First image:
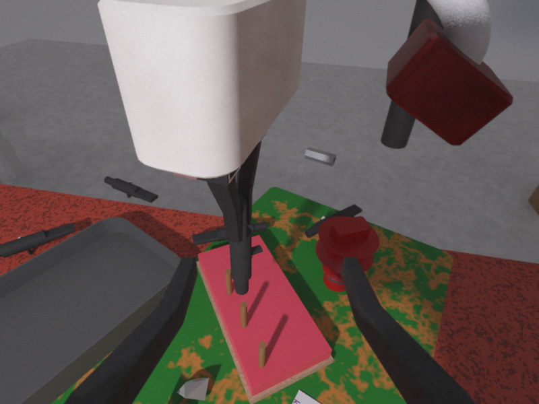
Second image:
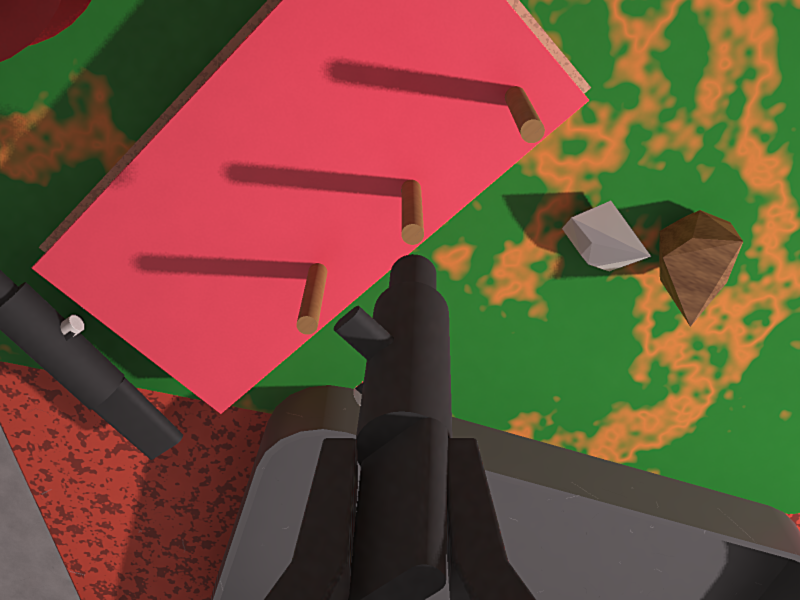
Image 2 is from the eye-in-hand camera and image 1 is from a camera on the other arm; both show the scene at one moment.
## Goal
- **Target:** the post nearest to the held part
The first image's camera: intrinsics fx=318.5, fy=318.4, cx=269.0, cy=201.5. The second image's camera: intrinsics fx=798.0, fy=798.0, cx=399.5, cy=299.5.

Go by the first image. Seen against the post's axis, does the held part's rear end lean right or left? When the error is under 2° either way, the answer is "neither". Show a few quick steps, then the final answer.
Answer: Leading end at (241, 289)
50 mm back along its center line: (240, 243)
If it were straight, that would be at (240, 245)
The difference has a component of 0.2 px right
At about 1.45 px/mm, that's 0.2 / 1.45 = 0.1 mm
Its rear end leans asin(0.1 / 50) = 0° that way
Final answer: neither
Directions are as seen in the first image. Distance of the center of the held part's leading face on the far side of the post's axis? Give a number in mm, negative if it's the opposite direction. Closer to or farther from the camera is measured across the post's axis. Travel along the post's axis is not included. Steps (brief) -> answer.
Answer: The first image: leading end at (241, 289), post at (243, 304)
The second image: leading end at (413, 274), post at (412, 234)
Let g be the gap along the axis, d the offset away from the first image's camera, and s the offset to the right in the first image
s ≈ -1.0 mm
In the first image it looks 11.2 mm out along the axis: 0.55 g + 0.83 d = 11.2
In the second image it looks -0.2 mm across the axis (right is positive): -0.94 d - 0.35 s = -0.2
Solving: g = 19.5 mm, d = 0.6 mm
Final answer: 0.6
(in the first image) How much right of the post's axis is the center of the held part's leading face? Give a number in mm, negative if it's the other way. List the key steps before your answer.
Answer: Leading end at (241, 289), post at (243, 304)
Gap along the axis ≈ 19.4 mm
Pushed straight on, it lands at (242, 304)
Its miss has a component of 1.2 px left
Scale that way ≈ 1.22 px/mm
Offset = 1.2 / 1.22 = 1.0 mm
Final answer: -1.0
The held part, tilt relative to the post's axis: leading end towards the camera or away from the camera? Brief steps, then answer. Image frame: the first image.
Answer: If it were straight, the held part would be seen about 36° from end-on
It's seen about 38° from end-on
Its rear end leans 38 - 36 = 2° away from the camera, so its leading end points towards the camera
Final answer: Towards
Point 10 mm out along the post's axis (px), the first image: (243, 297)
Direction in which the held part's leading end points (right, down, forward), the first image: [-0.03, 0.81, 0.59]
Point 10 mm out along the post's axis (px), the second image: (413, 251)
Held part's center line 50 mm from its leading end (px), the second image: (405, 410)
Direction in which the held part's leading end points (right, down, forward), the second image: [0.04, -0.49, 0.87]
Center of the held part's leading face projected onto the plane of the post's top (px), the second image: (412, 238)
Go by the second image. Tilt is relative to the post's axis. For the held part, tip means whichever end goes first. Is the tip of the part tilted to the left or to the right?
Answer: The tip is tilted to the right.
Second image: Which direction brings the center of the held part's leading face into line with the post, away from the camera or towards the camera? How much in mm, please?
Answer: Towards, 1.2 mm
